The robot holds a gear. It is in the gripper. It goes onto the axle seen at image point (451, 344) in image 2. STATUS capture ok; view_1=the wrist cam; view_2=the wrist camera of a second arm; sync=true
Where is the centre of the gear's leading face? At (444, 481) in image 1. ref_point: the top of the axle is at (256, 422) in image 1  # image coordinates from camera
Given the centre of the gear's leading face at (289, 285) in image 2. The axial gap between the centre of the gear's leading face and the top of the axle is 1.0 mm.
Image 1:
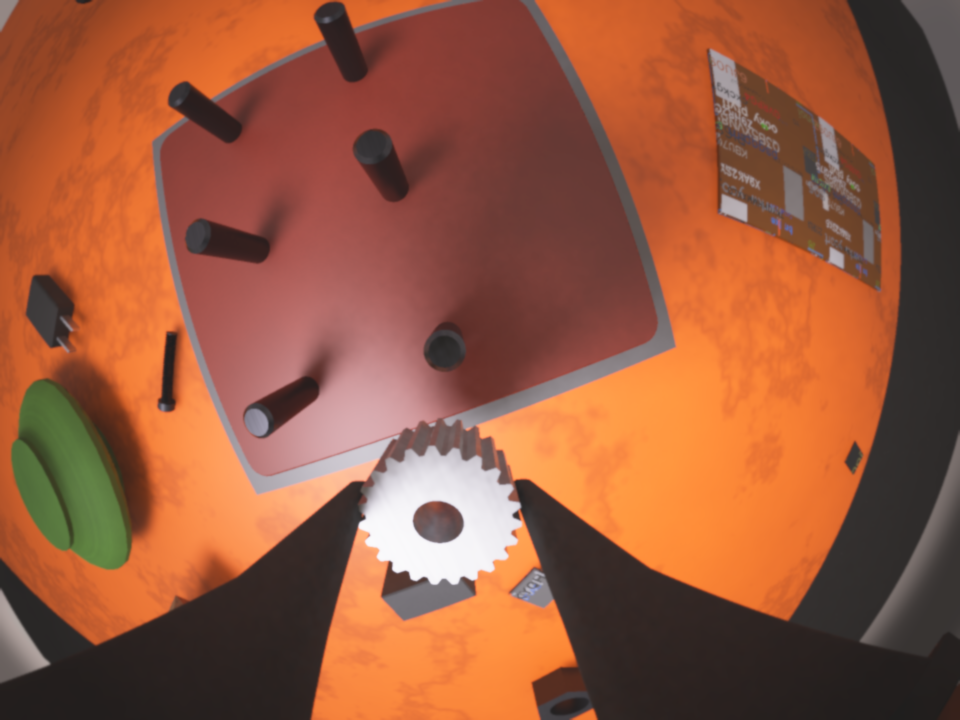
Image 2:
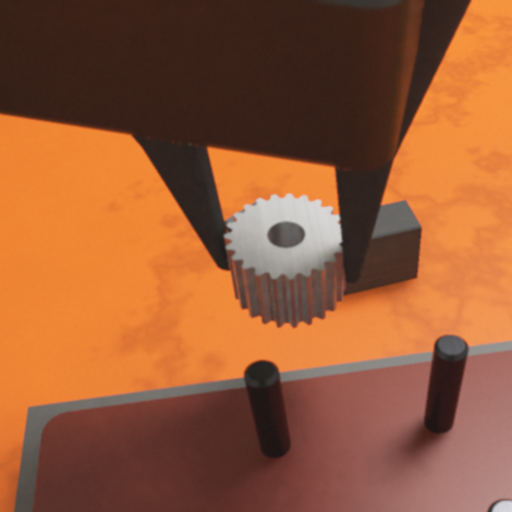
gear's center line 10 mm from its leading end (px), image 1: (441, 503)
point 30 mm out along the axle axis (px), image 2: (468, 248)
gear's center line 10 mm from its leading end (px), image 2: (287, 256)
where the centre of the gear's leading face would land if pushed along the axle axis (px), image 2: (290, 287)
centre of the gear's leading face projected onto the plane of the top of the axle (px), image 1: (444, 479)

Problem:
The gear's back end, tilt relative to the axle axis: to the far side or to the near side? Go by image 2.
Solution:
near side

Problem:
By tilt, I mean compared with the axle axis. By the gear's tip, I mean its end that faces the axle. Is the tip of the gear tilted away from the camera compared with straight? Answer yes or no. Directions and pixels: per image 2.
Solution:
yes

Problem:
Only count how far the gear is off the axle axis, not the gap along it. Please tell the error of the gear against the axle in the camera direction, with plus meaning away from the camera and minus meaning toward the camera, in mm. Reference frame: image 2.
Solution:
+18.9 mm

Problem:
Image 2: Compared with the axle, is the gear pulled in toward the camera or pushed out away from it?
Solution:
Pushed out

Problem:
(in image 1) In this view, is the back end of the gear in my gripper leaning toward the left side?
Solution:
Yes
